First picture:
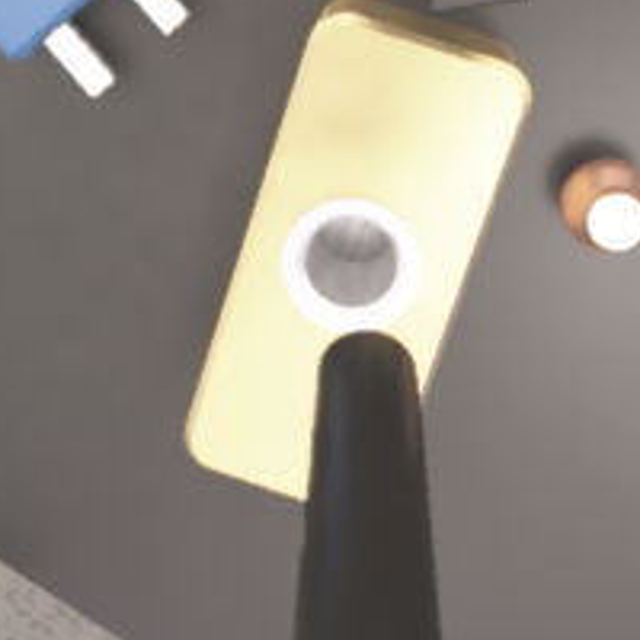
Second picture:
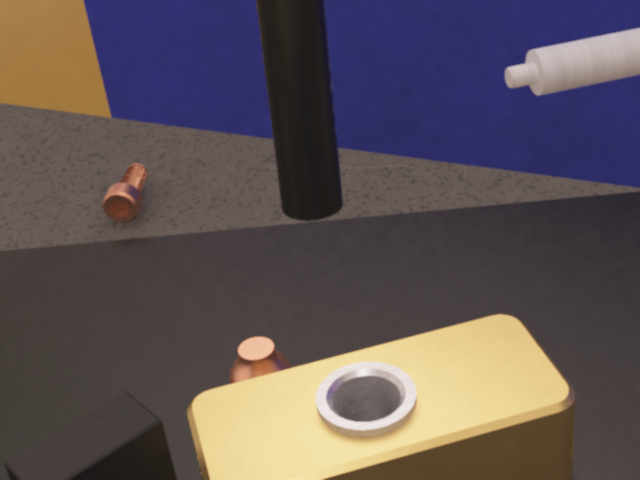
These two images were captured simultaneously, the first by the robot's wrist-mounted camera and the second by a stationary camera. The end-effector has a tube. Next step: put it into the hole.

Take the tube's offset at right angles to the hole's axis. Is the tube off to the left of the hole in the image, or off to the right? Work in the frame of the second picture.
It's off to the left.
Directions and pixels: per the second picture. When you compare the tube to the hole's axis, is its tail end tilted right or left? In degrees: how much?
Right, 1°
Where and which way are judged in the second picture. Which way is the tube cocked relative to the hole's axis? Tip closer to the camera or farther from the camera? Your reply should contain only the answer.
Closer
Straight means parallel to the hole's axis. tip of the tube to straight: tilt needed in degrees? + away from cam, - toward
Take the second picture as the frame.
+3°
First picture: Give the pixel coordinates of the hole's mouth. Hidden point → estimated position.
(351,266)
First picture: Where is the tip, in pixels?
(367,376)
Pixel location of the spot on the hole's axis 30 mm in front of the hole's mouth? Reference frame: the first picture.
(342,328)
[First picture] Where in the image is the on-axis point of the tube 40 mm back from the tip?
(367,550)
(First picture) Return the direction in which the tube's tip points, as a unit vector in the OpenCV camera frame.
[0.07, -0.20, 0.98]
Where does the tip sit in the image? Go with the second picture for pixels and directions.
(312,205)
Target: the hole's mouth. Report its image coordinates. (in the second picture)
(365,394)
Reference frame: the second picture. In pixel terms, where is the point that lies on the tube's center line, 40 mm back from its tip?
(295,48)
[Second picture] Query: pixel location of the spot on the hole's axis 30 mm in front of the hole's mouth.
(356,306)
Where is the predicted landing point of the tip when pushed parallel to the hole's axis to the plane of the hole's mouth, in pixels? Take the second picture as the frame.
(336,394)
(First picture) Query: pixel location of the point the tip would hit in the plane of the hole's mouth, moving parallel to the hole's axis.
(377,237)
